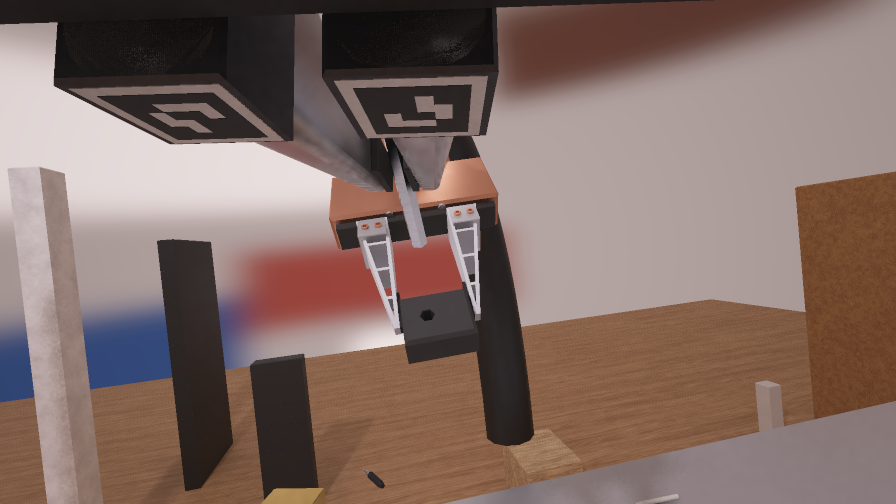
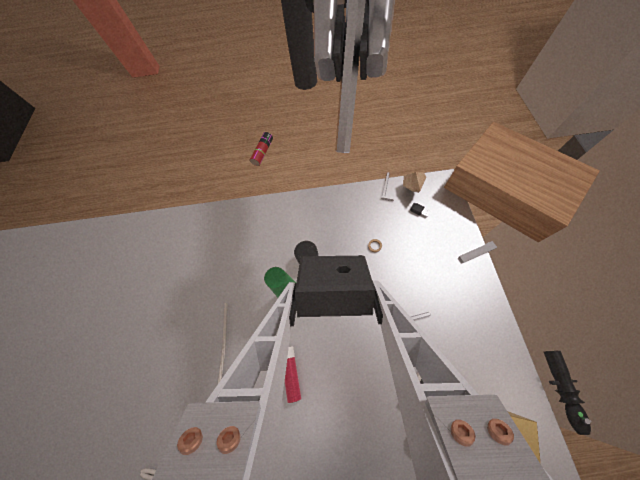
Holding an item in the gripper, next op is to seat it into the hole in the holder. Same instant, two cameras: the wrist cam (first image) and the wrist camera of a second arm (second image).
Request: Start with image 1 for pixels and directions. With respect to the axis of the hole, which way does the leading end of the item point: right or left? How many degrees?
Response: 5° right
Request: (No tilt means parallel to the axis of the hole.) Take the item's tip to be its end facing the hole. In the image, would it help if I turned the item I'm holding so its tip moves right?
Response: No
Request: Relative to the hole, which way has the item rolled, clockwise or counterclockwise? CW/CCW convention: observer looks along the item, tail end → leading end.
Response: clockwise
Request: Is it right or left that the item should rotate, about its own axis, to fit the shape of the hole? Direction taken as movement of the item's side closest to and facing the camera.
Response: right
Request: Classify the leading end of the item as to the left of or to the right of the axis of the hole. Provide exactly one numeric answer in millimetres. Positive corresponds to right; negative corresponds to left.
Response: 1
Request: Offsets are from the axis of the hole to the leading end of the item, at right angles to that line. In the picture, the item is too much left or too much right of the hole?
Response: Too much right
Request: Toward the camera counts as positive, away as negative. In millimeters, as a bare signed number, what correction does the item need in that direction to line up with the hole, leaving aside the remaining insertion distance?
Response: -8
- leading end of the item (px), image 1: (419, 243)
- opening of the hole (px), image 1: (427, 314)
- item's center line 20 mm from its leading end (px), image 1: (408, 200)
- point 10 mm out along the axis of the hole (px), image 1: (425, 301)
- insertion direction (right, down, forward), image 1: [0.06, 0.75, 0.66]
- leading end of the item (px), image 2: (342, 152)
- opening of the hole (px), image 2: (343, 268)
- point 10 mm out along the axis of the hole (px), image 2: (343, 250)
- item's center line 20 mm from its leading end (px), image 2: (347, 96)
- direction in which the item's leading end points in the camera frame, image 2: [-0.07, 0.89, 0.45]
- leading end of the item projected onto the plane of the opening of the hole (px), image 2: (341, 260)
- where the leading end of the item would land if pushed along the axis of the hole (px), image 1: (431, 328)
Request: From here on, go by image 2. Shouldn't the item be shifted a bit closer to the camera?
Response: Yes
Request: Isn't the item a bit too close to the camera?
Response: No
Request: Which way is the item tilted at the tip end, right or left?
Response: Left
